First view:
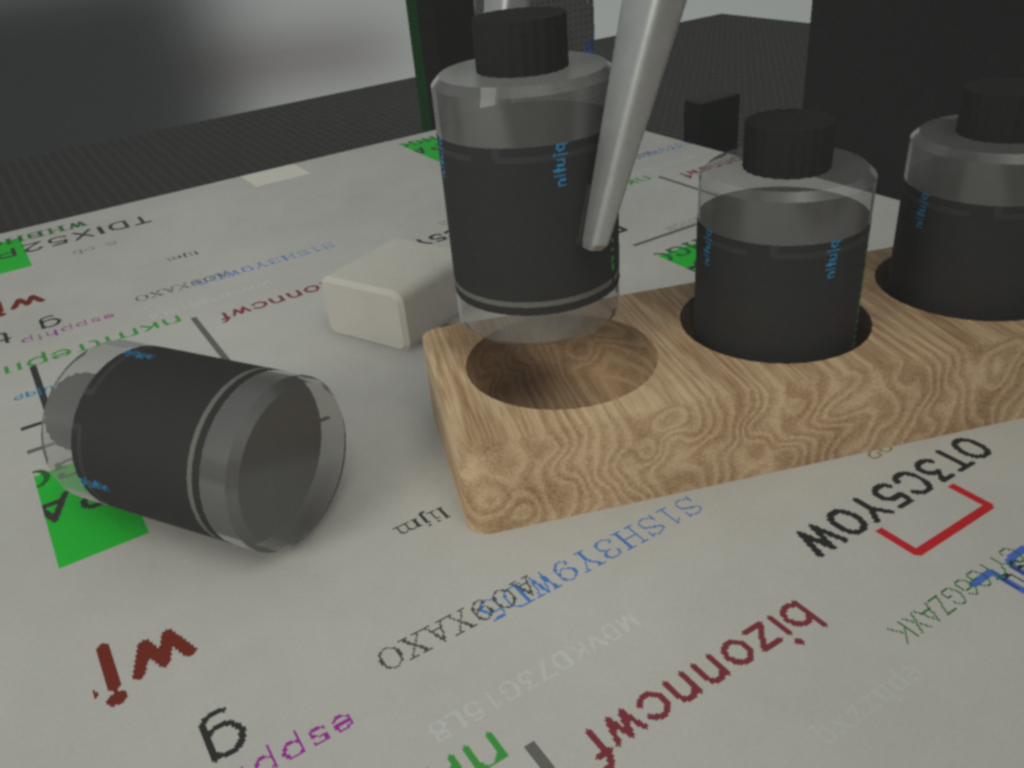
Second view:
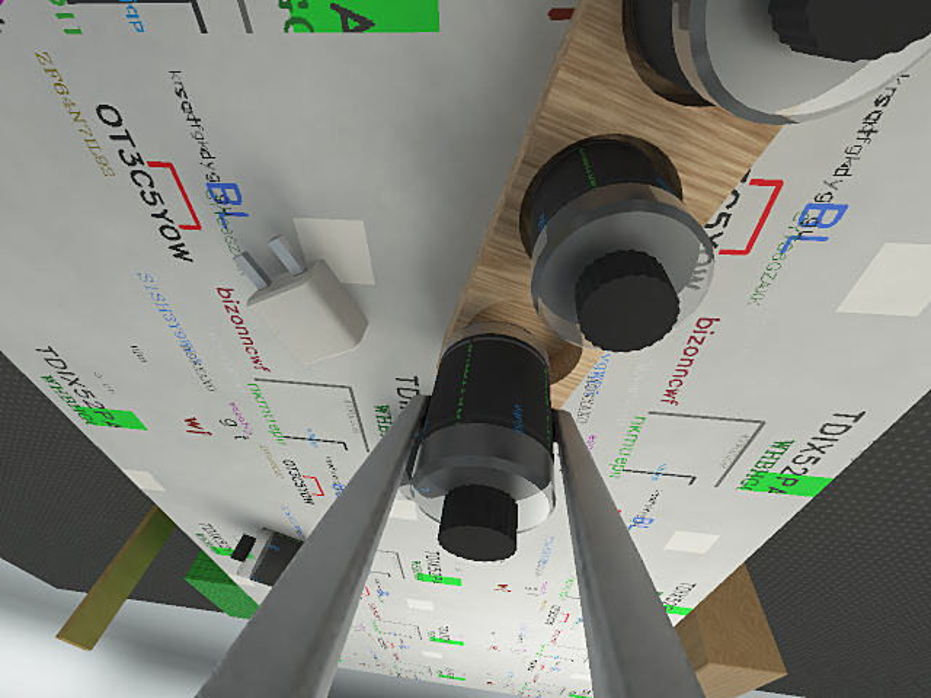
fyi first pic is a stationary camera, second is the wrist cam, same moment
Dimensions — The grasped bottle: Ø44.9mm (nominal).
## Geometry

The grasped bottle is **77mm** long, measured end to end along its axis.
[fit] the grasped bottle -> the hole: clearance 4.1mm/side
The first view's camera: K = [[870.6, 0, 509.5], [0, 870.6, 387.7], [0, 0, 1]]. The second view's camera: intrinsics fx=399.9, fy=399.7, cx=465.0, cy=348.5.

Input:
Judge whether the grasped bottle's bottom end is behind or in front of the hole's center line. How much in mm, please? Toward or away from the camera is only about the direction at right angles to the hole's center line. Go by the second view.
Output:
1 mm in front
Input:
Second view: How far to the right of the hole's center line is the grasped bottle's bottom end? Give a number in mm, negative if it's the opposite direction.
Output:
-11
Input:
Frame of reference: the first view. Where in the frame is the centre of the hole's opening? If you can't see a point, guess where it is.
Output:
(561, 357)
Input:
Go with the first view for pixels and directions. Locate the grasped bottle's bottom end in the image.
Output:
(539, 311)
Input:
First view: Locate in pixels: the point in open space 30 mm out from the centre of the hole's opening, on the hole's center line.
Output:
(555, 256)
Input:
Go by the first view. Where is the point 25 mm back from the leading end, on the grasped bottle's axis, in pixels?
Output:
(533, 226)
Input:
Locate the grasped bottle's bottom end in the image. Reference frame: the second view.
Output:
(494, 360)
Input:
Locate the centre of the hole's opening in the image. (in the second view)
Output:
(521, 348)
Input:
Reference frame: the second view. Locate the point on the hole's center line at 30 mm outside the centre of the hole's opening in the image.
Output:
(519, 399)
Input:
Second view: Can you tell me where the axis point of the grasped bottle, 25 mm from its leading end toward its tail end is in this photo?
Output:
(490, 404)
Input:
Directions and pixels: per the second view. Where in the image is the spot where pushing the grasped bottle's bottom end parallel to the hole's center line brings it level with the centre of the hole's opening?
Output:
(496, 345)
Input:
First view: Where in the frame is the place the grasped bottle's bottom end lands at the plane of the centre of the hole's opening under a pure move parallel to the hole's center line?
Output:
(541, 342)
